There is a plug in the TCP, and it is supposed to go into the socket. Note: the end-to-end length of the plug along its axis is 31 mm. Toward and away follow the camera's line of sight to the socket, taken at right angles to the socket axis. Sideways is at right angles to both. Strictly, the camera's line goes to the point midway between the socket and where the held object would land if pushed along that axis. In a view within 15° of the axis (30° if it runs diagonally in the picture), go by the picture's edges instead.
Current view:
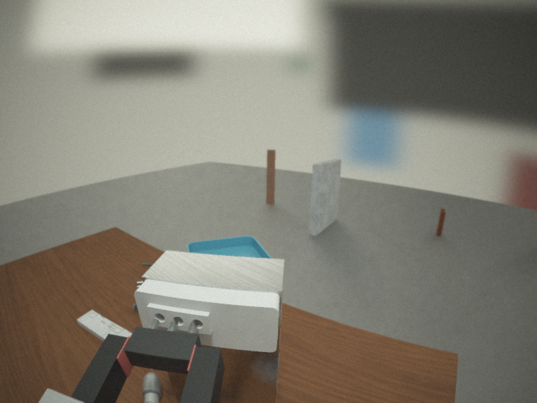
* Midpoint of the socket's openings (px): (177,321)
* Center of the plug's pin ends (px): (174,323)
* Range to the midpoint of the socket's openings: 16.9 cm
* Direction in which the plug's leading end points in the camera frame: [0.01, -0.33, 0.94]
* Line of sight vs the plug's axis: 49 degrees
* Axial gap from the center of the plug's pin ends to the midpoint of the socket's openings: 1 mm
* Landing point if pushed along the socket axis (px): (175,322)
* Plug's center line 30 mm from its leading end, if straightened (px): (154,359)
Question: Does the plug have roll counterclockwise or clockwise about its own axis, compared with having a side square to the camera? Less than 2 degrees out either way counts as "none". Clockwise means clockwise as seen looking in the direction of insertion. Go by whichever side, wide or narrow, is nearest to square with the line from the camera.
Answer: Counterclockwise
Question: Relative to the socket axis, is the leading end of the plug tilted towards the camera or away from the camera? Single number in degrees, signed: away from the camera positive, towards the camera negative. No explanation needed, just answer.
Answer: -1
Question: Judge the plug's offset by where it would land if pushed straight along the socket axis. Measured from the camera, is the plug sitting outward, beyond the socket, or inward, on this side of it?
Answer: Outward
